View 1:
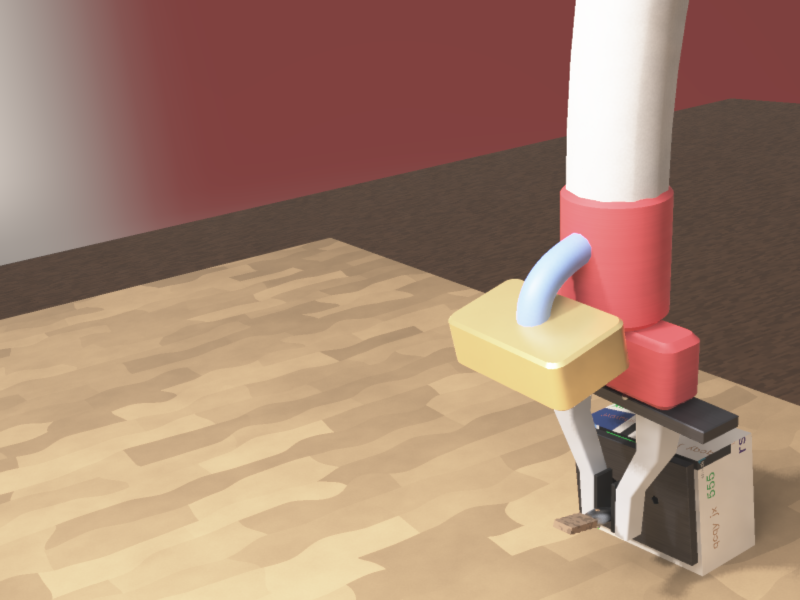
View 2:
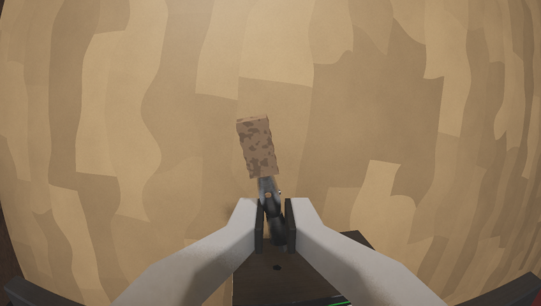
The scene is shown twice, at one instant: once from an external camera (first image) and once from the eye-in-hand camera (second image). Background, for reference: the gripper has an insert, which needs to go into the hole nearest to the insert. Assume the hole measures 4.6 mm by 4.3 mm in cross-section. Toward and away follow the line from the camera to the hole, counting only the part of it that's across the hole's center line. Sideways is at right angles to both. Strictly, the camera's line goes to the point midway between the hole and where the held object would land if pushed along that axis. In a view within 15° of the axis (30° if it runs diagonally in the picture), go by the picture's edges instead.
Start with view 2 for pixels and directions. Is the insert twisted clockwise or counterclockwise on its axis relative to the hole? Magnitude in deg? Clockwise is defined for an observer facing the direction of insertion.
Unclear from this view: somewhere between 31° clockwise and 5° counterclockwise. A closer look or another angle would help.

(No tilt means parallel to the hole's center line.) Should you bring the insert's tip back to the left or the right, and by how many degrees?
The left, 10°

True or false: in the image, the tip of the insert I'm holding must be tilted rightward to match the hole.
False

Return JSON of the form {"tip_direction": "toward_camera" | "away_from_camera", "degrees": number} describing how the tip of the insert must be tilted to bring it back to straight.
{"tip_direction": "toward_camera", "degrees": 19}

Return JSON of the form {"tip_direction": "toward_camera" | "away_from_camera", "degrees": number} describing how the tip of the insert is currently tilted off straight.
{"tip_direction": "away_from_camera", "degrees": 19}
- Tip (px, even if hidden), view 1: x=636, y=505
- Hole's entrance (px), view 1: x=655, y=500
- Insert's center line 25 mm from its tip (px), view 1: x=609, y=513
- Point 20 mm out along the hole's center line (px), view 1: x=627, y=514
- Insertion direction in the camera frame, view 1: [0.80, -0.27, 0.54]
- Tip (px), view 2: x=282, y=249
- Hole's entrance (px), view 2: x=277, y=267
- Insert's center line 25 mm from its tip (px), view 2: x=273, y=213
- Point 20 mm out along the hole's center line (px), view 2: x=277, y=233
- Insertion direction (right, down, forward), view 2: [0.00, 0.98, 0.21]
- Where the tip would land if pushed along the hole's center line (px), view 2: x=282, y=267
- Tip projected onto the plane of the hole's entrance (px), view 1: x=651, y=497

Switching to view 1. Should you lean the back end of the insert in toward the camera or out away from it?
away

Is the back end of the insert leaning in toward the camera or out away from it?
toward

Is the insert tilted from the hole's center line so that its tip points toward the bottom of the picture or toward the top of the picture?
Down

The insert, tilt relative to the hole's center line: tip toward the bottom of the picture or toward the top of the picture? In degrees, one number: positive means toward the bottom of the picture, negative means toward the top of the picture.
+6
